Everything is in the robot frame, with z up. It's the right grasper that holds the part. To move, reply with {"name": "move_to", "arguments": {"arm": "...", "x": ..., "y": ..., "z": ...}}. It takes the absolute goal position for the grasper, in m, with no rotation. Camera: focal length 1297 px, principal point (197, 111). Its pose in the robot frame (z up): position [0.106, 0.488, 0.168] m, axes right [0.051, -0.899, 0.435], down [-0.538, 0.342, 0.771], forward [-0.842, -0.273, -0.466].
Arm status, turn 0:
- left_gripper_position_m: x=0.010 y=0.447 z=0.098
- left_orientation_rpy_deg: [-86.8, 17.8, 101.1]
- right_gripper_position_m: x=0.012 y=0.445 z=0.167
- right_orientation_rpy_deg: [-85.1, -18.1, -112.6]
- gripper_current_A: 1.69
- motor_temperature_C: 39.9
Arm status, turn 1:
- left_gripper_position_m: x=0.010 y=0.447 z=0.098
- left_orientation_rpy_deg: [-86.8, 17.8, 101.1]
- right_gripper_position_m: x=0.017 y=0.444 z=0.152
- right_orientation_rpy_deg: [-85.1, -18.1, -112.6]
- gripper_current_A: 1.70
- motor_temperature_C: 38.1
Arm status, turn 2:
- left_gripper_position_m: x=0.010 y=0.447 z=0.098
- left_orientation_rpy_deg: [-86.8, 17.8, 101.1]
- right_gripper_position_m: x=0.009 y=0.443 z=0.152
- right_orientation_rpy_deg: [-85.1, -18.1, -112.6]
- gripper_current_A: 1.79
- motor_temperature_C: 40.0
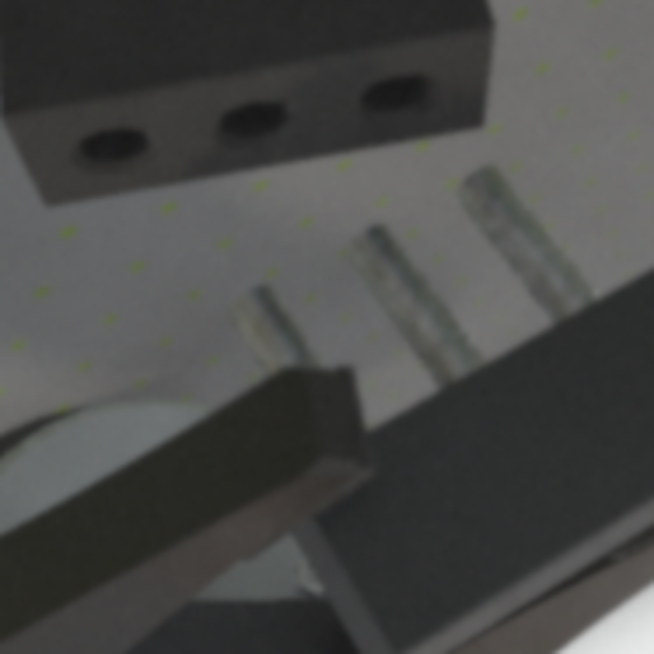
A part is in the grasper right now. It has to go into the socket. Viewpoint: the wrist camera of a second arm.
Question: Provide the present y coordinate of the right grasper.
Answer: 0.443 m

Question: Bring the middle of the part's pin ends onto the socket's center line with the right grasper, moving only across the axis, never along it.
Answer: {"name": "move_to", "arguments": {"arm": "right", "x": 0.022, "y": 0.453, "z": 0.149}}

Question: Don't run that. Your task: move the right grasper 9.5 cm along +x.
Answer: {"name": "move_to", "arguments": {"arm": "right", "x": 0.104, "y": 0.443, "z": 0.152}}
